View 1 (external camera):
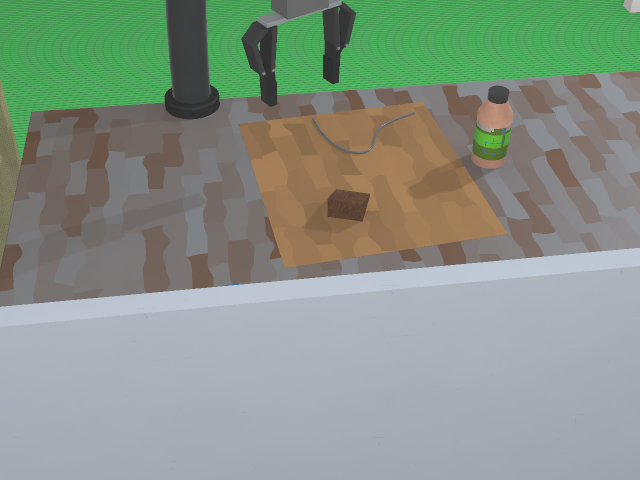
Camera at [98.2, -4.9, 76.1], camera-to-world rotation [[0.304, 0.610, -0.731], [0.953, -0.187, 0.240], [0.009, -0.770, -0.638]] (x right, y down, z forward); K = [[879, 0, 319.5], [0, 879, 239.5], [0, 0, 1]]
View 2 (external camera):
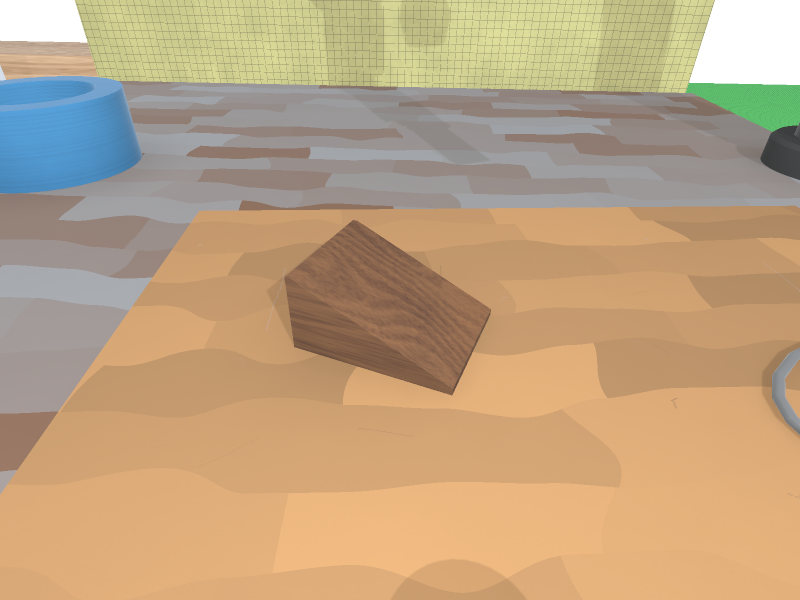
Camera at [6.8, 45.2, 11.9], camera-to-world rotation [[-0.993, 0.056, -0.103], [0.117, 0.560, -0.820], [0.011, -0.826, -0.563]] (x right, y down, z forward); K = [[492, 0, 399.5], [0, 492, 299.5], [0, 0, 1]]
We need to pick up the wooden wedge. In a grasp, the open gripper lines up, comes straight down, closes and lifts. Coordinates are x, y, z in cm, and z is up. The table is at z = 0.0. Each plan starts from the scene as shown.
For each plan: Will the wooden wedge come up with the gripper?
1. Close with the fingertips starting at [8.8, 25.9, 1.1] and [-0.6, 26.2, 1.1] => No.
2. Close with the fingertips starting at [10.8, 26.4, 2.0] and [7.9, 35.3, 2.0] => No.
